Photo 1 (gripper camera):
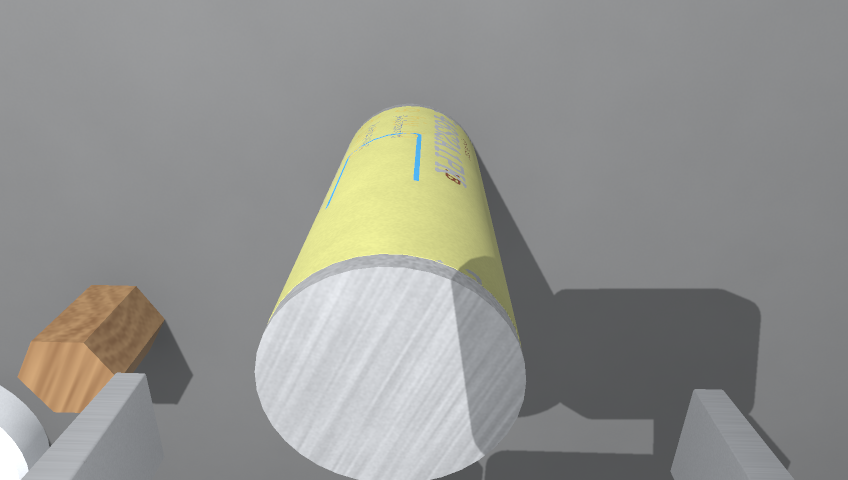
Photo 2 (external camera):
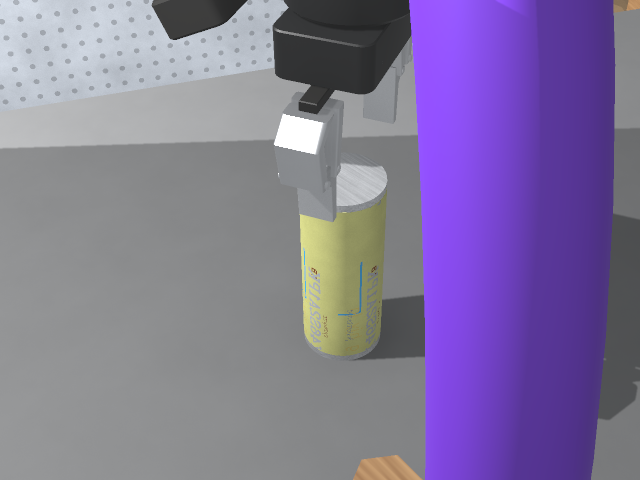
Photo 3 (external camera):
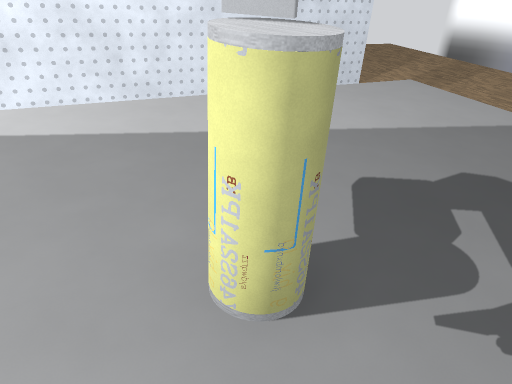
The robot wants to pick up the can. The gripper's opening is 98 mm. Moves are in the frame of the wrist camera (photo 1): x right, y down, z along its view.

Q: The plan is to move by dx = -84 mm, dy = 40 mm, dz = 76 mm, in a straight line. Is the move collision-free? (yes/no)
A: yes

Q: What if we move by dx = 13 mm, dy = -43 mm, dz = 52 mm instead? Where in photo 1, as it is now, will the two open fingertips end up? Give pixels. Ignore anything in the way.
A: (291, 202) and (645, 212)

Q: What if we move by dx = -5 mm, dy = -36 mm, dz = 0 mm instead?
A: (127, 223) and (652, 238)
